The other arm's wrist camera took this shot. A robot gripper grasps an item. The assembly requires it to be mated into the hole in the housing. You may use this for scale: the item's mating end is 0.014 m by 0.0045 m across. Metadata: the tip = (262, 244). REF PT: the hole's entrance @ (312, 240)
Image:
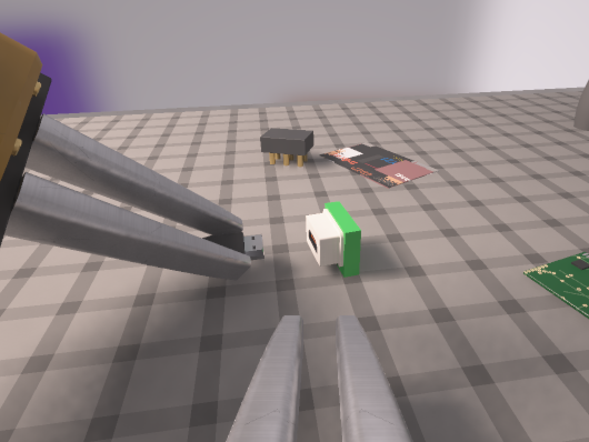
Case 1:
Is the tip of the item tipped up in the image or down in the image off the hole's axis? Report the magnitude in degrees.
2° down
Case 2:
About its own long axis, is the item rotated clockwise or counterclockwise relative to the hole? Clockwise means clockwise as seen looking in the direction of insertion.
Clockwise
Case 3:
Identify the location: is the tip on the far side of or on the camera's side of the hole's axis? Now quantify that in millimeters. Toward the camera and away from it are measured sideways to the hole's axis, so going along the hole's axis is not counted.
Hard to tell from this view: probably between 6.0 mm to the camera's side and 5.0 mm to the far side. A closer look or another angle would help.
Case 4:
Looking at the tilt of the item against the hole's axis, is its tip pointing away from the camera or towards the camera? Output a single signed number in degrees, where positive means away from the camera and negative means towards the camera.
-7
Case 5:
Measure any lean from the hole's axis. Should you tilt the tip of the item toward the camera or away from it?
away
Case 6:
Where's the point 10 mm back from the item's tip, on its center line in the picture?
(242, 247)
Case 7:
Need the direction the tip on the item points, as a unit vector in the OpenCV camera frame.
[0.99, -0.13, 0.11]
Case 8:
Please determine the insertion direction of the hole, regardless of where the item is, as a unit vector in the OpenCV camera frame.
[0.96, -0.16, 0.23]
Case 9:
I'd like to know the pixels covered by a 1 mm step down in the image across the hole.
2.0
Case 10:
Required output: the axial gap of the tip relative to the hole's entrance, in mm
25.2
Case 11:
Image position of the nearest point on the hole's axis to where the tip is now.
(263, 248)
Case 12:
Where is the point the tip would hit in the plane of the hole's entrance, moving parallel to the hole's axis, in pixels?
(312, 236)
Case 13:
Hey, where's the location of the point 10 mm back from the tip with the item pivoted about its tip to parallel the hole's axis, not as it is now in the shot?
(242, 248)
